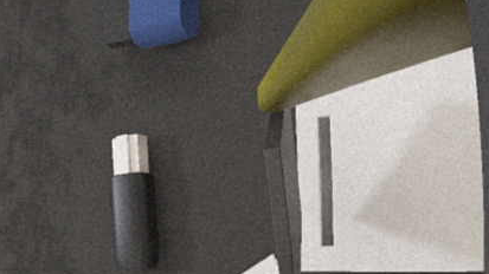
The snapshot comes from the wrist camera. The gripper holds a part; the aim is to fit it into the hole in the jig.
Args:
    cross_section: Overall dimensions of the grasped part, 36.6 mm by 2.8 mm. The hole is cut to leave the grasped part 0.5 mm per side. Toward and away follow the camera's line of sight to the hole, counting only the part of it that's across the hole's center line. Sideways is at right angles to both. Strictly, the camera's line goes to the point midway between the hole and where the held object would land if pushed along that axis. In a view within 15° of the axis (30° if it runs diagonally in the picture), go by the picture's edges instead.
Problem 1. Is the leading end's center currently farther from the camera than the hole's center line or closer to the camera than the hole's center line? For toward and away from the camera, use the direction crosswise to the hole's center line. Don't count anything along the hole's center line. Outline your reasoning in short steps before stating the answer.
Leading end at (290, 152), hole at (325, 180)
Gap along the axis ≈ 19.1 mm
Pushed straight in, it lands at (312, 161)
Its miss has a component of 19.7 px farther from the camera
Scale that way ≈ 3.29 px/mm
Offset = 19.7 / 3.29 = 6.0 mm
Answer: farther

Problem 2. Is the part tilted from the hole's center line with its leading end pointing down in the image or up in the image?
up

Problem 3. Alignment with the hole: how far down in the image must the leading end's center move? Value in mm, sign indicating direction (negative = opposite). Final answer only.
3.6

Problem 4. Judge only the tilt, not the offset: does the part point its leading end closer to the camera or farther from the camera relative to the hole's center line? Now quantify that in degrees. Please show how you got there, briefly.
Leading end at (290, 152)
50 mm back along its center line: (284, 237)
If it were straight, that would be at (198, 114)
The difference has a component of 107.7 px closer to the camera
At about 4.96 px/mm, that's 107.7 / 4.96 = 21.7 mm
Its tail end leans asin(21.7 / 50) = 26° that way, so its leading end points farther from the camera
Answer: farther, 26 deg

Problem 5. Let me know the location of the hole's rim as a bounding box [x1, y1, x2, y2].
[317, 115, 333, 246]

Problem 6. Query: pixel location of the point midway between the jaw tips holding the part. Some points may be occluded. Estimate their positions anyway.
(271, 217)

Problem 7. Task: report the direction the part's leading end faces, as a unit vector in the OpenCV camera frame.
[0.21, -0.45, 0.87]

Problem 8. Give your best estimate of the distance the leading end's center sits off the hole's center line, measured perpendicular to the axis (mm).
7.0 mm
